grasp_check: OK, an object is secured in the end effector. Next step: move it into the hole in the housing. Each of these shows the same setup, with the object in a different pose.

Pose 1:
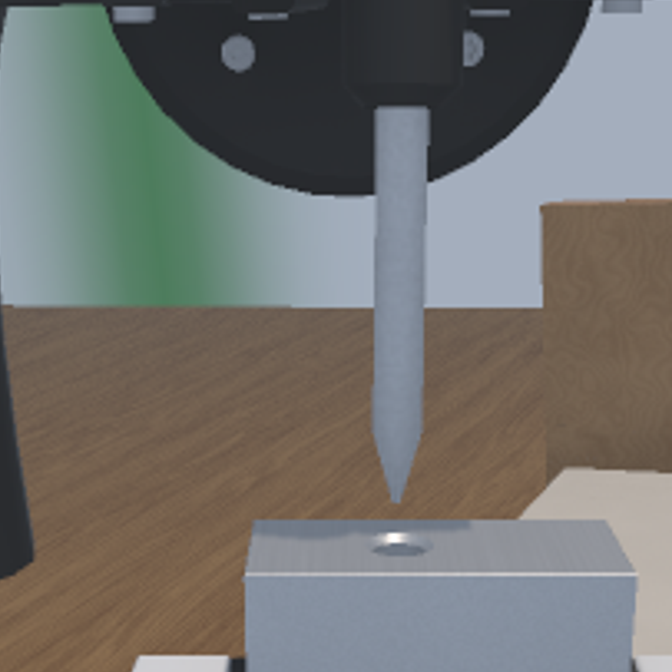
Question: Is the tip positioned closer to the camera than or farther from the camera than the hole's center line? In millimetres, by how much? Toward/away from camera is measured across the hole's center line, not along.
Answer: 4.9 mm farther

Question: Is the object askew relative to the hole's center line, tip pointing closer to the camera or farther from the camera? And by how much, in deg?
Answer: 4° closer

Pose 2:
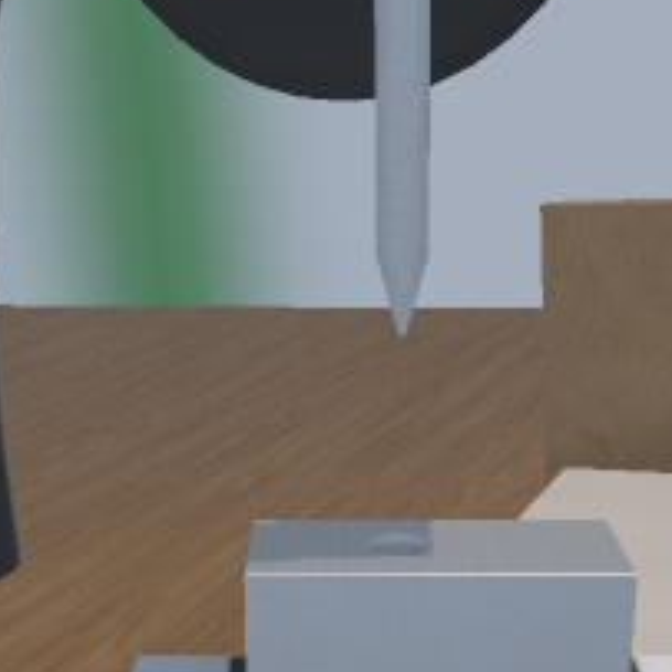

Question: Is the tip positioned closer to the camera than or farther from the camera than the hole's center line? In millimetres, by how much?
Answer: 1.9 mm farther

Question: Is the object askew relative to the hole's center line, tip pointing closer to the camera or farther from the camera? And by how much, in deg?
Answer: 0°

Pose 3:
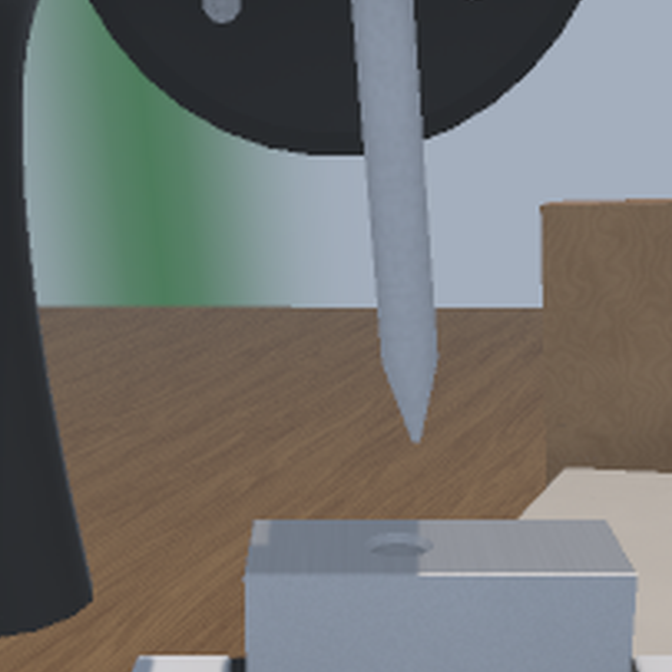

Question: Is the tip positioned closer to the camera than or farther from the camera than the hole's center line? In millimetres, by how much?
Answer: 9.4 mm closer

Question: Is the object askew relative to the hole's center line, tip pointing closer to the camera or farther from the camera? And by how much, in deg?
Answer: 1° farther

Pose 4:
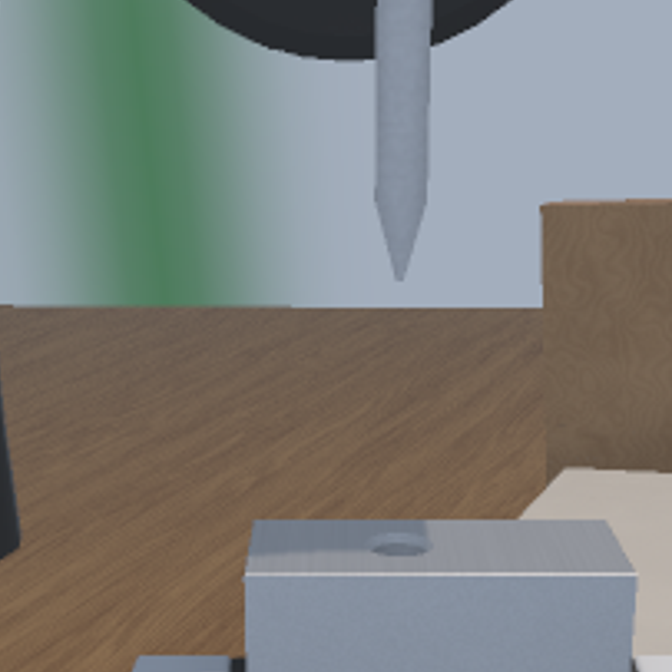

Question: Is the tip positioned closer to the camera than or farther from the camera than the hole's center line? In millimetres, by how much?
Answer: 3.8 mm farther

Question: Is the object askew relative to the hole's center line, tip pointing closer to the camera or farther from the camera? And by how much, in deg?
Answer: 1° farther

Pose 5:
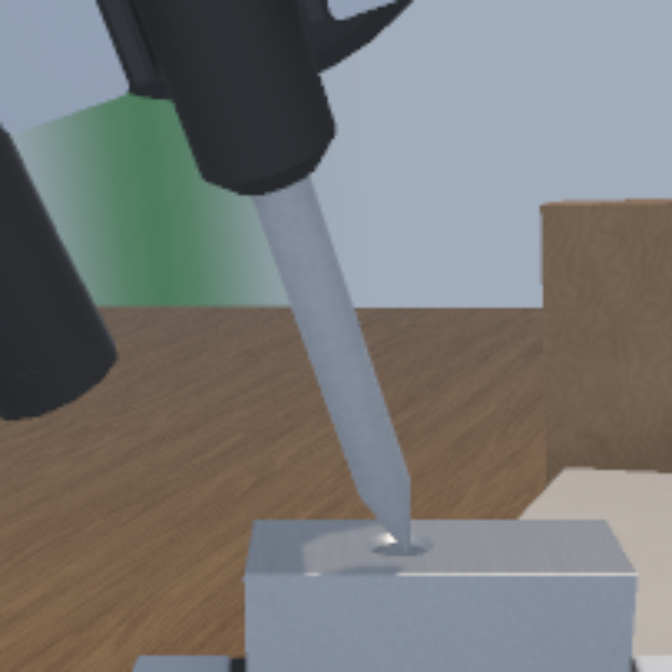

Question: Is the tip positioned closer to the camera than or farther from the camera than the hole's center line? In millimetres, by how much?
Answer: 6.3 mm closer

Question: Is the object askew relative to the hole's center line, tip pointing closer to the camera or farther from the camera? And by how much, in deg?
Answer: 17° farther

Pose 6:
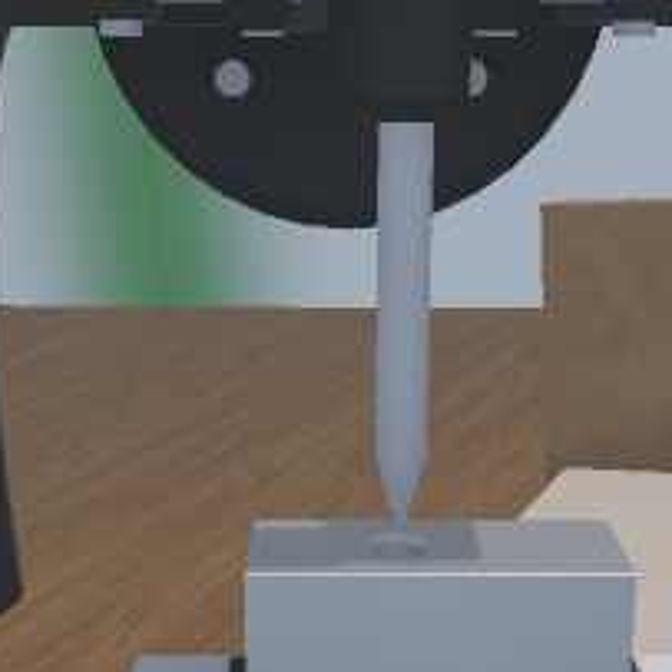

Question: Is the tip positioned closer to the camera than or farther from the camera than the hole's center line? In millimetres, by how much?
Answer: 0.0 mm

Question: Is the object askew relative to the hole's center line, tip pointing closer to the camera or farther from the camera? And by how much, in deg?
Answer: 0°

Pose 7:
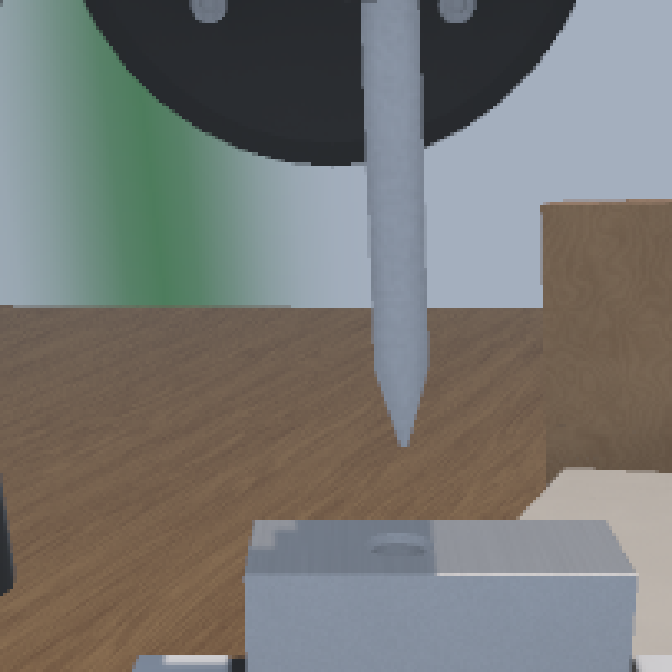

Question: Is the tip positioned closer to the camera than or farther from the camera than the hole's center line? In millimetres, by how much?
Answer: 5.9 mm closer

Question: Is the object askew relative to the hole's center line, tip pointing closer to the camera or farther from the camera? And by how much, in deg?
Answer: 0°
